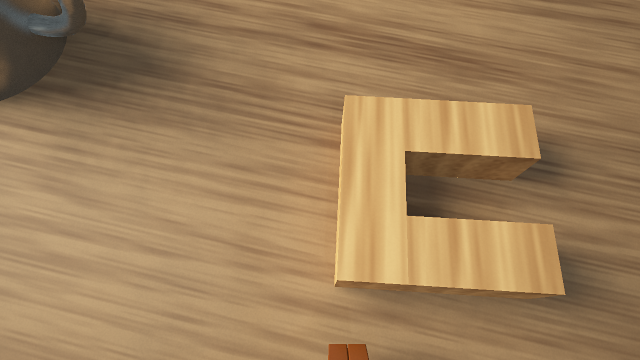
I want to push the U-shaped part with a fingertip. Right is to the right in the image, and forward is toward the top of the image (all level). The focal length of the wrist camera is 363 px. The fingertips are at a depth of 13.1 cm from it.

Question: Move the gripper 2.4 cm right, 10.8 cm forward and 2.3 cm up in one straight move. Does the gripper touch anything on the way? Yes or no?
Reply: Yes

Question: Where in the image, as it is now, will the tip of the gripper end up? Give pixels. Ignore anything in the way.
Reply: [400, 70]

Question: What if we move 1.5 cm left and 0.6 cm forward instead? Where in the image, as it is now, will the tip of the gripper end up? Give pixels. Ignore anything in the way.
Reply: [305, 340]

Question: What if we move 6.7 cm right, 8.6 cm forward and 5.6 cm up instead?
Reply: [575, 58]

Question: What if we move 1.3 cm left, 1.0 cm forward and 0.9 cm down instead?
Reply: [311, 327]
